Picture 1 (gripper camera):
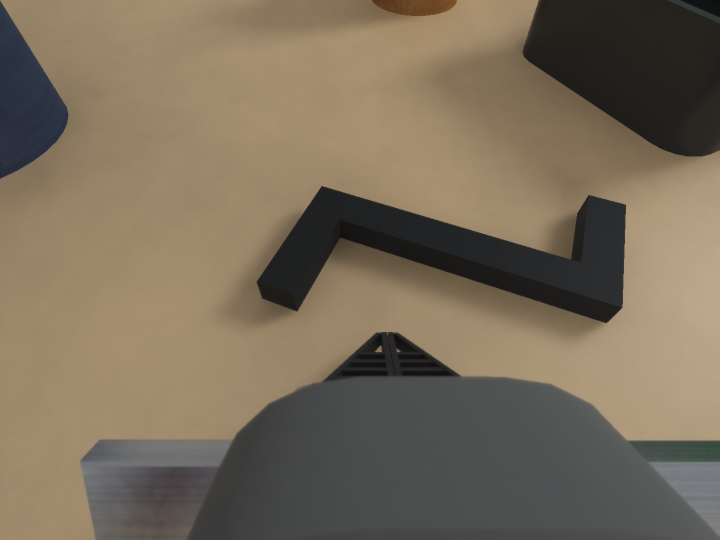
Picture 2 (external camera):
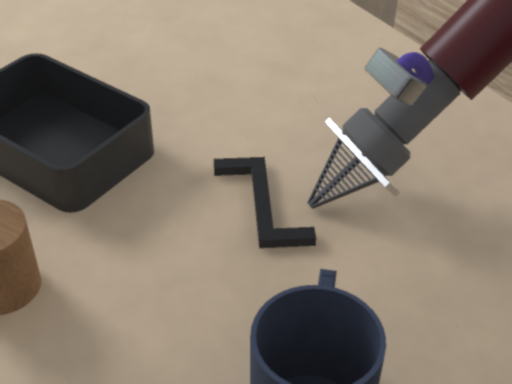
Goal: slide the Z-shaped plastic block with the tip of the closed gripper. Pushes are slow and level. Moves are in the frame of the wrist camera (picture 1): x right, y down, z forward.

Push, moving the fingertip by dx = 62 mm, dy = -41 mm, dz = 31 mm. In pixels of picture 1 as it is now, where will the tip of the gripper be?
(537, 222)

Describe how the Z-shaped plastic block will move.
It slides, and turns counterclockwise by about 20° (seen from above).
